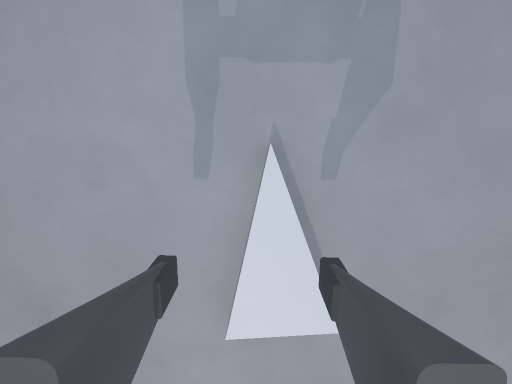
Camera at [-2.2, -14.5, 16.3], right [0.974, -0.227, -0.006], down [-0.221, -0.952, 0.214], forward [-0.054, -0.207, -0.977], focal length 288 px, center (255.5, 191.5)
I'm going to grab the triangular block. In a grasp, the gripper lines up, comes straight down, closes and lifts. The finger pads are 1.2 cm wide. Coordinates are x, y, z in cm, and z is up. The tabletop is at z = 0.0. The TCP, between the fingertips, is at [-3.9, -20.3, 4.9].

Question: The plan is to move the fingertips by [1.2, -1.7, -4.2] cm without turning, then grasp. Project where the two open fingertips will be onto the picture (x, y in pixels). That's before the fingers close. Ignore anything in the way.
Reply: [225, 258] and [330, 259]

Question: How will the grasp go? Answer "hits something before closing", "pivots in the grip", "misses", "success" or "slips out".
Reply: success

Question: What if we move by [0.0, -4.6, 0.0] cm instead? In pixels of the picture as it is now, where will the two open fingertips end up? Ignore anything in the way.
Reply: [205, 359] and [337, 361]
